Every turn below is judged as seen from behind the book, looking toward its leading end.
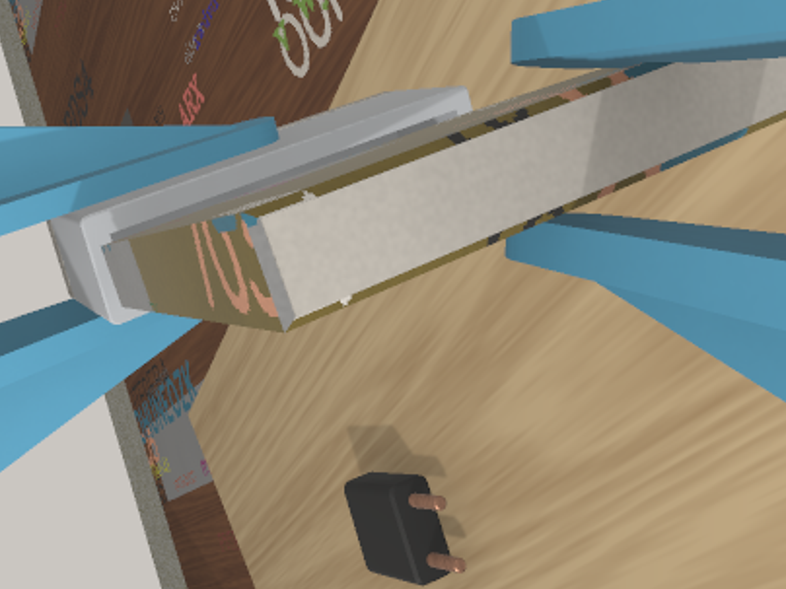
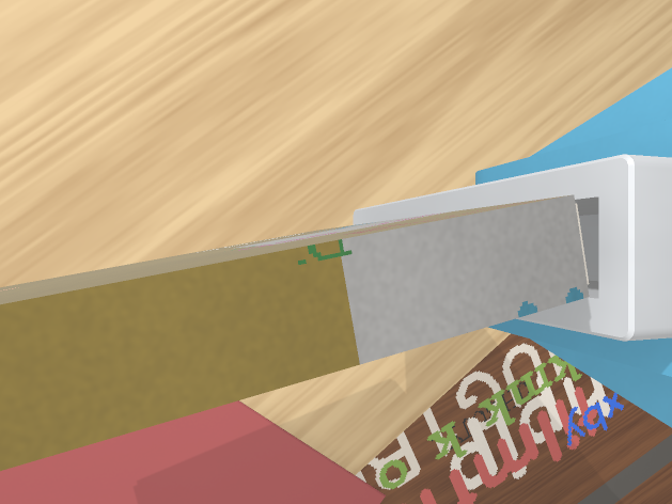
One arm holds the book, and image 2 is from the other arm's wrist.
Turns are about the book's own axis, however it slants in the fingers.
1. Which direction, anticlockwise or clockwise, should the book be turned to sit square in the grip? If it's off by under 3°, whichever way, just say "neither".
Clockwise

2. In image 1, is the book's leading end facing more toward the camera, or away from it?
Away

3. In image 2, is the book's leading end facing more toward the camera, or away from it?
Away
